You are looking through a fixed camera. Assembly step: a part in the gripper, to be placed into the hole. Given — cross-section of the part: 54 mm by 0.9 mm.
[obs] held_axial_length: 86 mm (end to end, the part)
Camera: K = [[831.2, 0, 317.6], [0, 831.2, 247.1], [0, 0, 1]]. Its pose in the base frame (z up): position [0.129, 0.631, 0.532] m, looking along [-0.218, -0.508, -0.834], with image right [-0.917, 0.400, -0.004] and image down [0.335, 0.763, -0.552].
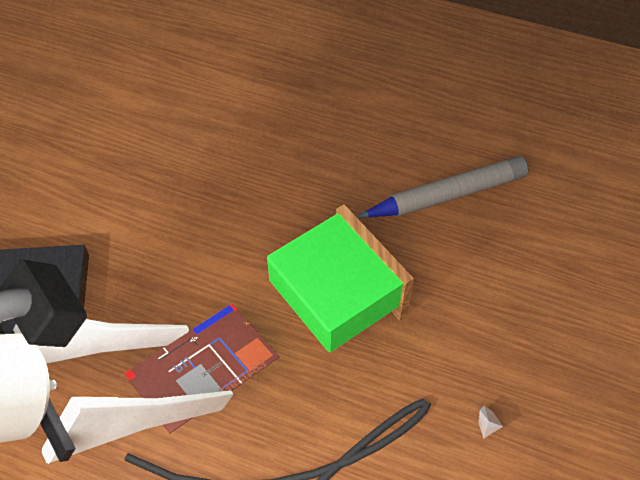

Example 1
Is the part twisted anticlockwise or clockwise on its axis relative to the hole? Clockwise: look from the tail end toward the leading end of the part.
anticlockwise
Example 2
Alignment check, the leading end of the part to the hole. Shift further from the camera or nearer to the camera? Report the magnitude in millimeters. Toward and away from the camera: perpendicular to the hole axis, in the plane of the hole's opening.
Can't tell exactly from this view: somewhere between 4.0 mm nearer and 7.0 mm further. I'd look again from closer, or from another side.
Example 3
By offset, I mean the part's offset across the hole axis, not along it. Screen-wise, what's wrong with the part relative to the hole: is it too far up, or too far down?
It's too far up on the screen.
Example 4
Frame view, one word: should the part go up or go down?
down
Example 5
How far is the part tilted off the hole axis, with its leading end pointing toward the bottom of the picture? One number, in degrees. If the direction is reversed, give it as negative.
-1
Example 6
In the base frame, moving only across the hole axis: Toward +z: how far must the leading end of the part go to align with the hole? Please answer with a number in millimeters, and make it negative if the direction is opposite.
-4.8
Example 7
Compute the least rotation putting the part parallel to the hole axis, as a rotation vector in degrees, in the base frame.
[-1, 3, -3]
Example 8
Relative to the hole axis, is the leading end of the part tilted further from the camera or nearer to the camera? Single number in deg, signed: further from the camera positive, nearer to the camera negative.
4
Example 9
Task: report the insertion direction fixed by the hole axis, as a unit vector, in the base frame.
[-0.98, -0.22, 0.00]
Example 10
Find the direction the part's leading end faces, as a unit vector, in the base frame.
[-0.96, -0.27, -0.05]
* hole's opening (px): (299, 310)
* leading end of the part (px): (255, 329)
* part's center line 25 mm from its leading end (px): (225, 350)
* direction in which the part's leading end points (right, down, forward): [0.78, -0.50, 0.38]
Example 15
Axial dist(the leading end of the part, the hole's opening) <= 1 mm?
no
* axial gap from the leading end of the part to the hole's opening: 34.2 mm
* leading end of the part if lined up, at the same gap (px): (258, 336)
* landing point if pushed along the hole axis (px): (296, 303)
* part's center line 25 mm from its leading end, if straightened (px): (224, 349)
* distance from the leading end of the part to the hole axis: 5.8 mm
